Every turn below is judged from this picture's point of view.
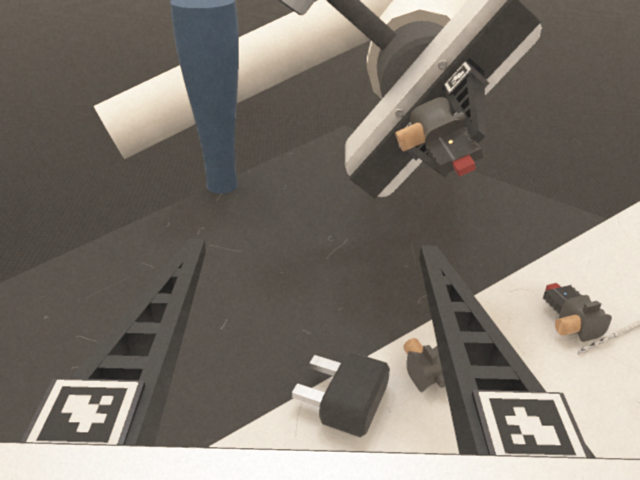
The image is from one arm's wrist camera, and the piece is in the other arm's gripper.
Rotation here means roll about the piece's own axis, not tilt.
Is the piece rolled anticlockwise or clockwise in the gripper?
clockwise
